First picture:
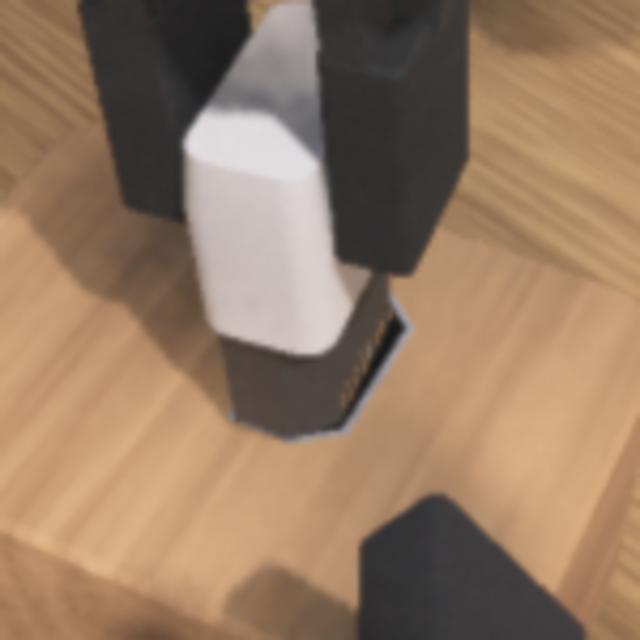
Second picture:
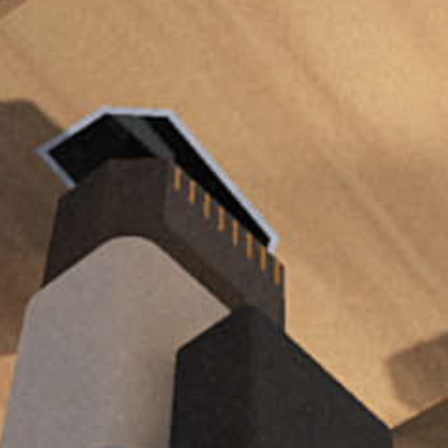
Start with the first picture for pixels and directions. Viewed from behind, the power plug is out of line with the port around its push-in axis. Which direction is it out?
Counterclockwise

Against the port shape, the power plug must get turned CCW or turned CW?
CW

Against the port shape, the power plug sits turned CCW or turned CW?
CCW

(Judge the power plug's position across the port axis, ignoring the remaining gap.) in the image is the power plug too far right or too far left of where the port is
too far left

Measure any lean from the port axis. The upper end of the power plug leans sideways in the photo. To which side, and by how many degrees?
Left, 3°

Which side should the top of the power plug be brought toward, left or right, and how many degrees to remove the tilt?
Right, 3°

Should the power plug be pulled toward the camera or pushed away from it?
pushed
